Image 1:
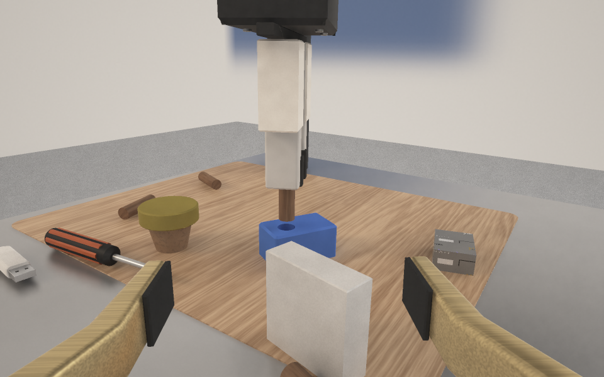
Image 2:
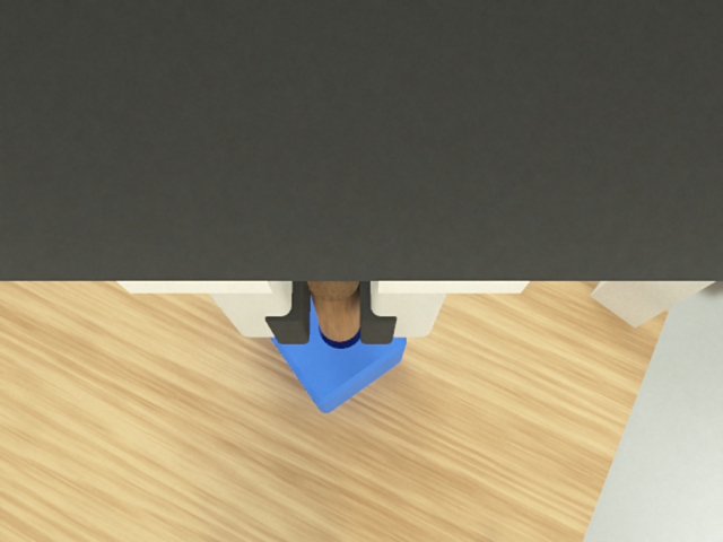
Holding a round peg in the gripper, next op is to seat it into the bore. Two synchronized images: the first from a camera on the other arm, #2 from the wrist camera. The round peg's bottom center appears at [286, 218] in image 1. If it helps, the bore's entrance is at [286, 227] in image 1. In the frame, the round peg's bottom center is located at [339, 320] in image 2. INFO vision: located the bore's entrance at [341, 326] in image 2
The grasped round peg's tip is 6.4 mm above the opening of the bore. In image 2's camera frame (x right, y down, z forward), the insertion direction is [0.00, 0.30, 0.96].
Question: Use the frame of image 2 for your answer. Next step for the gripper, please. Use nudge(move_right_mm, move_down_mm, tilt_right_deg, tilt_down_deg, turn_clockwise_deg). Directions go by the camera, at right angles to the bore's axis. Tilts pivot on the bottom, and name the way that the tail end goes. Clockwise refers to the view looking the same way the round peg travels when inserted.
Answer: nudge(0.2, 0.2, 0, 0, 0)
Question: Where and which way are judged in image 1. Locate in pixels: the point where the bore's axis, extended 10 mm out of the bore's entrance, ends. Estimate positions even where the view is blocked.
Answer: [286, 213]
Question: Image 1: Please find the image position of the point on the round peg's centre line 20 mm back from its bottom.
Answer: [286, 191]
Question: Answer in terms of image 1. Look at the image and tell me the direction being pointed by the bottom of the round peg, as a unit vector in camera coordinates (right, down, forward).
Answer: [-0.02, 0.95, 0.30]
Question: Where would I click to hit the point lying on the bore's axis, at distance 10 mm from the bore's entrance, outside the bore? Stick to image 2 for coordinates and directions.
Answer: [339, 318]
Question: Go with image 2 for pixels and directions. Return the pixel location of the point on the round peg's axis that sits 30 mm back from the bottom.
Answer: [335, 289]
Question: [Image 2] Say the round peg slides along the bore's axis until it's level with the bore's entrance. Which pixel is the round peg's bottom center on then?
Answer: [340, 326]
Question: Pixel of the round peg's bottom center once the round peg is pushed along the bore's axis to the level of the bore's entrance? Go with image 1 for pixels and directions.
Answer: [286, 227]
